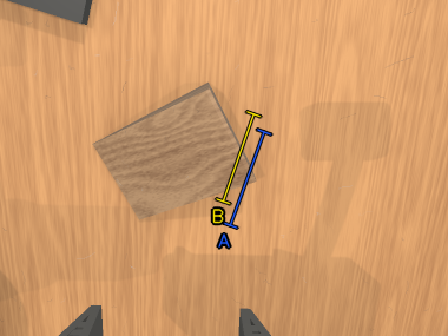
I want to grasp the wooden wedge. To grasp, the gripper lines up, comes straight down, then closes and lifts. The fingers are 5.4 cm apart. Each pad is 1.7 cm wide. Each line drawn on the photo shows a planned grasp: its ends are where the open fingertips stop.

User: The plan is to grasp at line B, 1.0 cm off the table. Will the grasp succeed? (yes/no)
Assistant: no
